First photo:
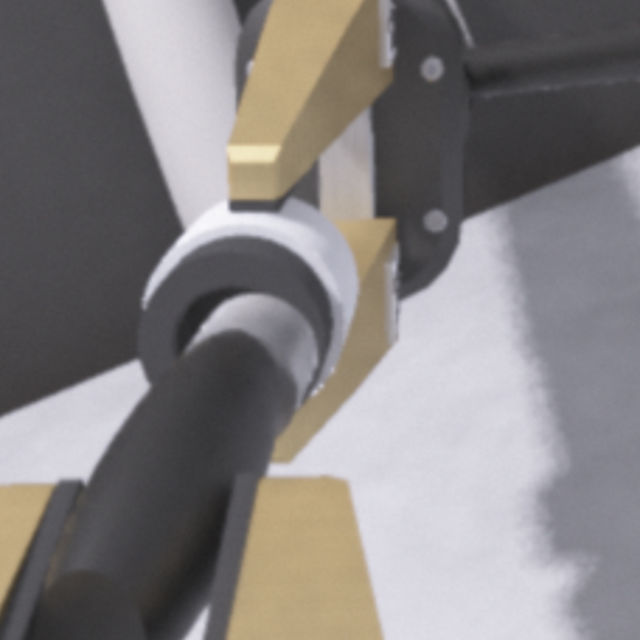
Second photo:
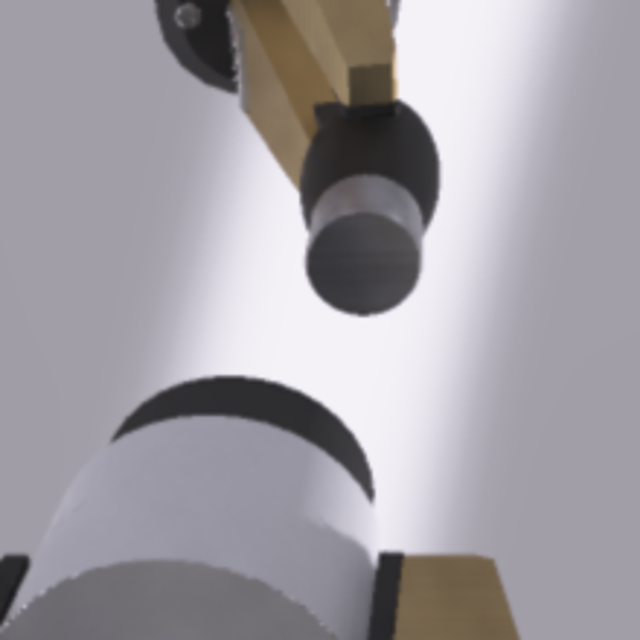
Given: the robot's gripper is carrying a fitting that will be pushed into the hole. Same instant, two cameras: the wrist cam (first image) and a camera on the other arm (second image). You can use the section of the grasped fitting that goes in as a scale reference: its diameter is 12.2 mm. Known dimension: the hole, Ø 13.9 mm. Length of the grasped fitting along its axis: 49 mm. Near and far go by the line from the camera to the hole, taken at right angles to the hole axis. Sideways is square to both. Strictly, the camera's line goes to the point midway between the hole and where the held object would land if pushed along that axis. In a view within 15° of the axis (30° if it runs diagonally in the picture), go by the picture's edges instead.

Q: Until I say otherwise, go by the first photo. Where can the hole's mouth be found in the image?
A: (231, 344)
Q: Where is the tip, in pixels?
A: (259, 348)
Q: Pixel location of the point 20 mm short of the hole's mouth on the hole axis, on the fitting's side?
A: (196, 406)
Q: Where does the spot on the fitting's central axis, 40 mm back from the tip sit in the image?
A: (134, 567)
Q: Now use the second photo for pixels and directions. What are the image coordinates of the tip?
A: (363, 265)
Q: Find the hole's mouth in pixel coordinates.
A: (238, 492)
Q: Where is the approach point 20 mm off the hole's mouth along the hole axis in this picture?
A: (274, 369)
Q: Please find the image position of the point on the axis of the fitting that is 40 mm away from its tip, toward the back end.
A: (374, 141)
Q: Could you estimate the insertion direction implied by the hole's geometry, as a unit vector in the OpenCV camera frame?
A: [0.02, 0.36, -0.93]
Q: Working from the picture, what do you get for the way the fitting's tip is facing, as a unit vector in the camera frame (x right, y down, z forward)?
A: [0.08, 0.30, -0.95]
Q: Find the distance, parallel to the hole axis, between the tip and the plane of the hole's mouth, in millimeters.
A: 26.4 mm
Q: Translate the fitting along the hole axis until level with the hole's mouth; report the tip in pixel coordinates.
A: (335, 409)
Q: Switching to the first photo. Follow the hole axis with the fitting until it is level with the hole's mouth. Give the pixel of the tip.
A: (296, 274)
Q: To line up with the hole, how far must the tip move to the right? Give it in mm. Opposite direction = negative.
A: -3.1
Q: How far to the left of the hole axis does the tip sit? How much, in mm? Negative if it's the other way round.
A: -3.1
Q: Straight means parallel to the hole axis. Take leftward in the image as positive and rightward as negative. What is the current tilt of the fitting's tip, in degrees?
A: -2°
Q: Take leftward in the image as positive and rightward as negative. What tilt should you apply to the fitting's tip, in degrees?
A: 2°
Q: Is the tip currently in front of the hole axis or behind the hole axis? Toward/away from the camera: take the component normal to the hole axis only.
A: in front
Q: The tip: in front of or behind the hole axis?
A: in front
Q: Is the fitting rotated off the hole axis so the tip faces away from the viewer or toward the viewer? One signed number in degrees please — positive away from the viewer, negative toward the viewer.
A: -5
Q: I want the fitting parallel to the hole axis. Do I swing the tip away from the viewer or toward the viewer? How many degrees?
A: away, 5°
